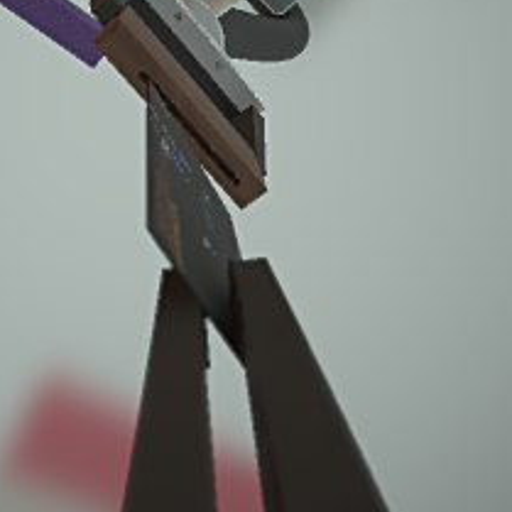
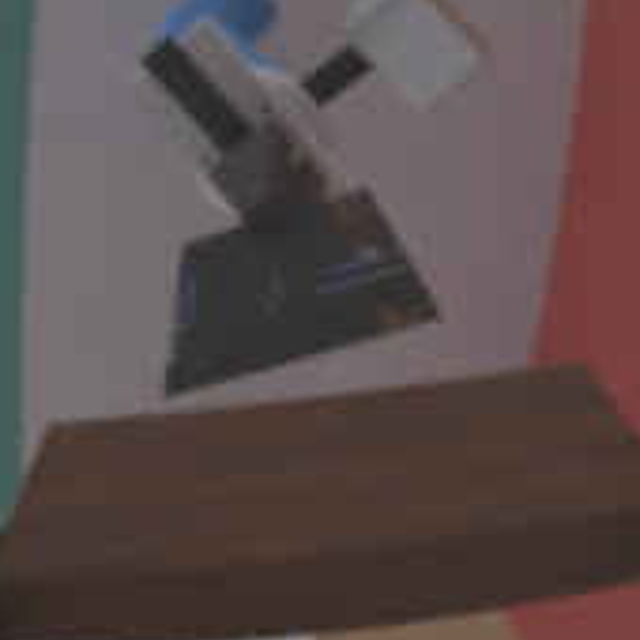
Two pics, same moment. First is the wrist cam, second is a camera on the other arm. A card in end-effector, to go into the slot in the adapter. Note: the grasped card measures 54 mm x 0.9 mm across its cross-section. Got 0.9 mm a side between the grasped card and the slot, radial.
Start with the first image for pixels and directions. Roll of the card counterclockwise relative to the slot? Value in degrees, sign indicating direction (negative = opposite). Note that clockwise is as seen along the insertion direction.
-10
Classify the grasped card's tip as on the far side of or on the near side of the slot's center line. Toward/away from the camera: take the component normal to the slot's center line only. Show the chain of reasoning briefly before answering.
The first image: tip at [191, 151], slot at [191, 131]
The second image: tip at [301, 358], slot at [295, 429]
Let g be the gap along the axis, d the offset away from the first image's camera, and s the offset to the right in the first image
s ≈ -0.8 mm
In the first image it looks 6.3 mm out along the axis: 0.36 g + 0.93 d + 0.01 s = 6.3
In the second image it looks 12.9 mm out along the axis: 0.51 g - 0.47 d + 0.72 s = 12.9
Solving: g = 24.1 mm, d = -2.5 mm
Answer: Near side
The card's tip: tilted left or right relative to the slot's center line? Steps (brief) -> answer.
Tip at [191, 151]
50 mm back along its center line: [206, 234]
If it were straight, that would be at [199, 235]
The difference has a component of 7.3 px right
At about 4.34 px/mm, that's 7.3 / 4.34 = 1.7 mm
Its back end leans asin(1.7 / 50) = 2° that way, so its tip points left
Answer: Left
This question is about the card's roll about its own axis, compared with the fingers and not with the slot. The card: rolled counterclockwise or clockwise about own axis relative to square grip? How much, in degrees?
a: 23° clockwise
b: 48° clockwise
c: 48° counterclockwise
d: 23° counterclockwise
d
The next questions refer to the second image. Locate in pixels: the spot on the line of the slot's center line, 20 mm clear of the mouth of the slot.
[289, 372]
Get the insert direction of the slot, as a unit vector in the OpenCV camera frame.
[-0.02, 0.33, -0.94]
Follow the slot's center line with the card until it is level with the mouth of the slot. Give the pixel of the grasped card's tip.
[311, 424]
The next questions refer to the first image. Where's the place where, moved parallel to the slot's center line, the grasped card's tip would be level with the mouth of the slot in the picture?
[188, 124]
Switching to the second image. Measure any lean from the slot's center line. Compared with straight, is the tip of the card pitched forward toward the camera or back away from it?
The tip is pitched back away from the camera.
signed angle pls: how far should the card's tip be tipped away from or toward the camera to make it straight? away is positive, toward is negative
-2°
